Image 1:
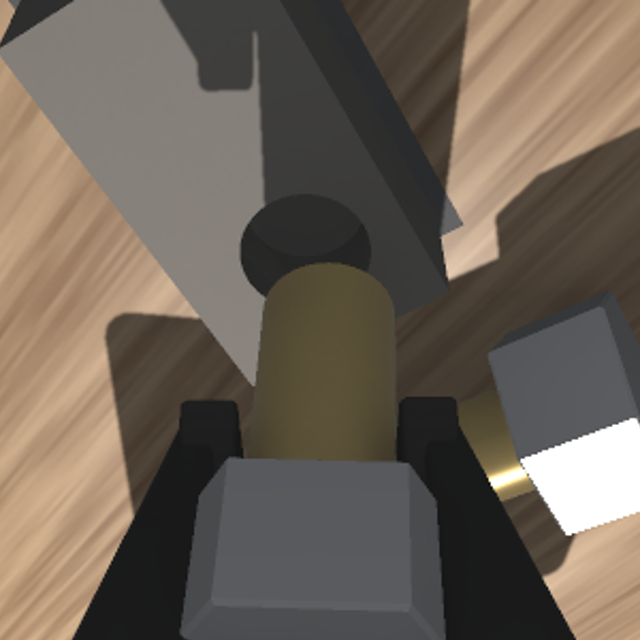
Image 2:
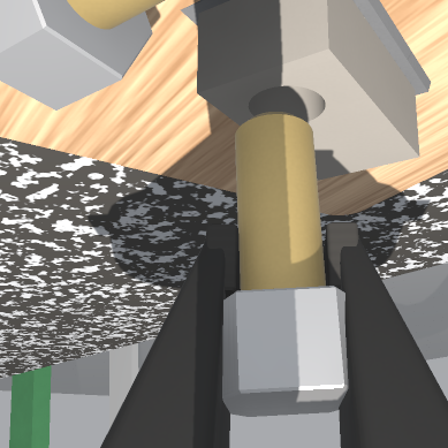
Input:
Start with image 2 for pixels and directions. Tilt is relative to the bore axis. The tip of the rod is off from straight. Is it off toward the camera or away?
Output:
away

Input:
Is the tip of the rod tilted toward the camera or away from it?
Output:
away

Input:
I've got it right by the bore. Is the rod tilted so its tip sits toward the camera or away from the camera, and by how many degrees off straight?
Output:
Tip away from the camera, 5°

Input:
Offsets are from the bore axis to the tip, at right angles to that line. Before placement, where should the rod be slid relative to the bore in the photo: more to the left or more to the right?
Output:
It should be slid more to the right.

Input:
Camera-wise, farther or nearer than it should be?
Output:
Nearer

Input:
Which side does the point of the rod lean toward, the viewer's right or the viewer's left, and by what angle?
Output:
The viewer's left, 3°
